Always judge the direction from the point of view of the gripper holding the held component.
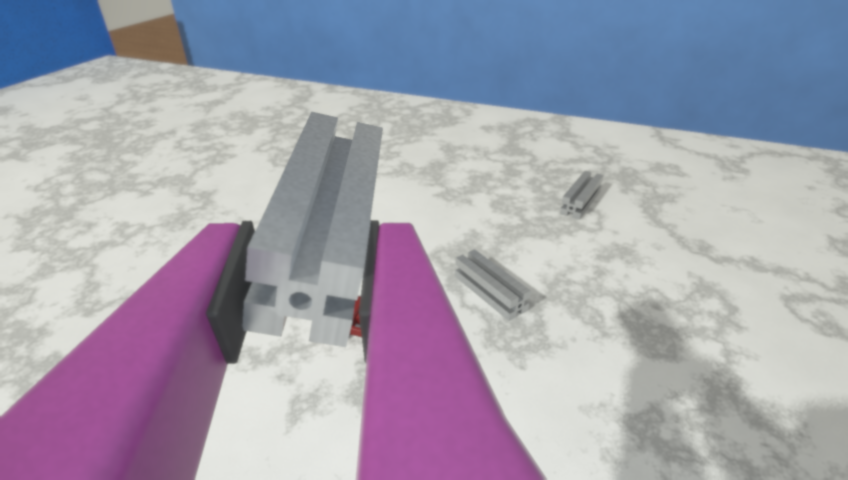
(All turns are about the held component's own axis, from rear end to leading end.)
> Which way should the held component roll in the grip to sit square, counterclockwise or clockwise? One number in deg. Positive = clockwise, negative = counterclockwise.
-13
